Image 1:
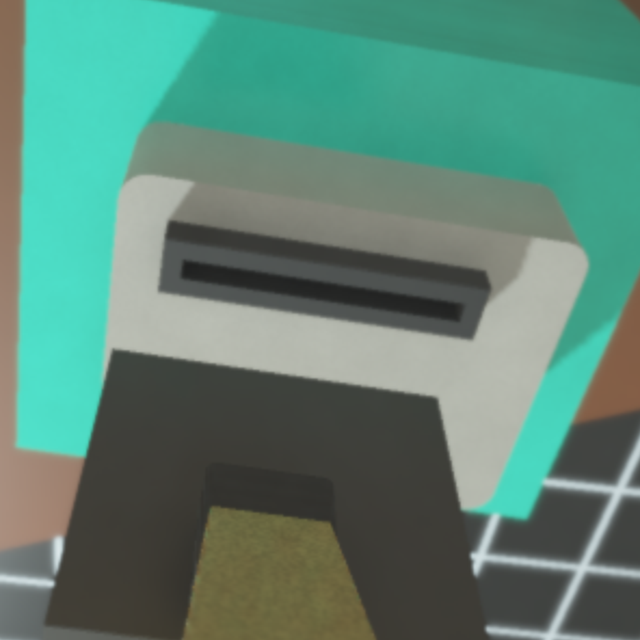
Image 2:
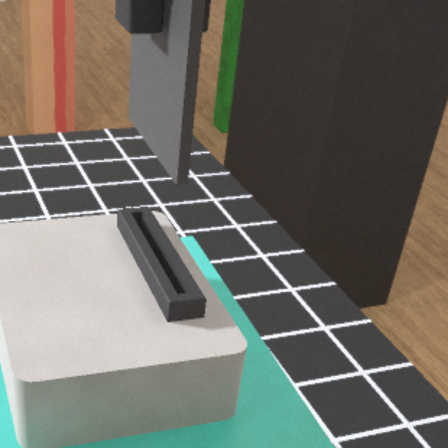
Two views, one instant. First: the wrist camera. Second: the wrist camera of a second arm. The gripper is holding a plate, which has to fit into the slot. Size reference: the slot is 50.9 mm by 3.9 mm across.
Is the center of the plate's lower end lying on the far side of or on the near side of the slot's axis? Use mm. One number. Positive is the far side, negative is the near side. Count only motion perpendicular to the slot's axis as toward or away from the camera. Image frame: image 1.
-1.6

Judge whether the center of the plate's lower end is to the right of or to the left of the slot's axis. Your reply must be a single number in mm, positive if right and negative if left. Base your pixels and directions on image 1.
-8.3

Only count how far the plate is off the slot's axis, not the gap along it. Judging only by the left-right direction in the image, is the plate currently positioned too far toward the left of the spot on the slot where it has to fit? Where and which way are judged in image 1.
Yes
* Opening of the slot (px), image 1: [323, 291]
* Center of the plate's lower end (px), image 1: [275, 380]
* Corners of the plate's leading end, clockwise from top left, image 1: [112, 347], [437, 396], [431, 412], [110, 365]
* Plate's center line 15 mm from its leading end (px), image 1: [274, 442]
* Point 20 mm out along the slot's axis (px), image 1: [327, 354]
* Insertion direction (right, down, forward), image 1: [0.03, -0.61, 0.79]
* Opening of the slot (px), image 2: [158, 249]
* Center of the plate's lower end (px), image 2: [155, 148]
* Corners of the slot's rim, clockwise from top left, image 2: [130, 212], [141, 211], [190, 292], [177, 294]
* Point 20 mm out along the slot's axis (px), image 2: [162, 190]
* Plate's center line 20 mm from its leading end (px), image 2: [159, 80]
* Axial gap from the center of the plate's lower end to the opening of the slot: 29.3 mm
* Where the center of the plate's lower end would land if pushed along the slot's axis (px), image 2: [149, 236]
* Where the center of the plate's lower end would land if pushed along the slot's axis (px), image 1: [276, 285]
